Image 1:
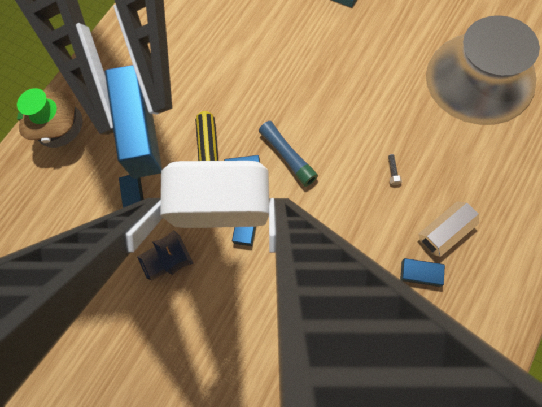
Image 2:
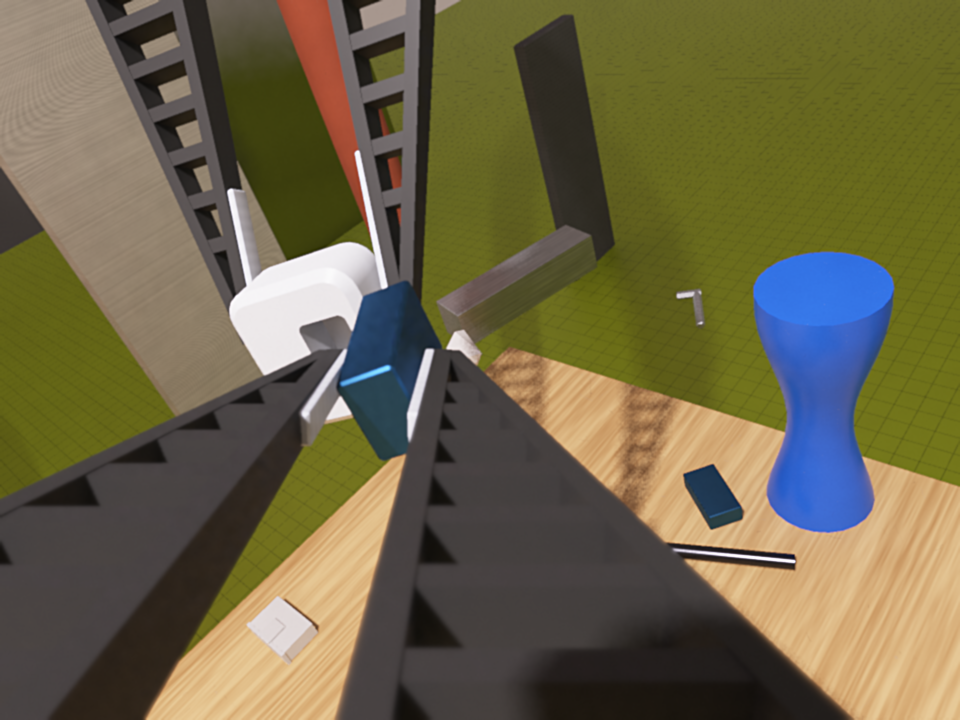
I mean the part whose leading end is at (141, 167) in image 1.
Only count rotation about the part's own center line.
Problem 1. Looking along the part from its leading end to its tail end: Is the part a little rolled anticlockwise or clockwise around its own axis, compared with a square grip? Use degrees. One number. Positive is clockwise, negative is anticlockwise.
22

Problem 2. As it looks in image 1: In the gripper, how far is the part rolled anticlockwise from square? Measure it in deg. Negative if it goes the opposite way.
-22

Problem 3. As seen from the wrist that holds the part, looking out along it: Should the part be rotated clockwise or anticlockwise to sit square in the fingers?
Clockwise
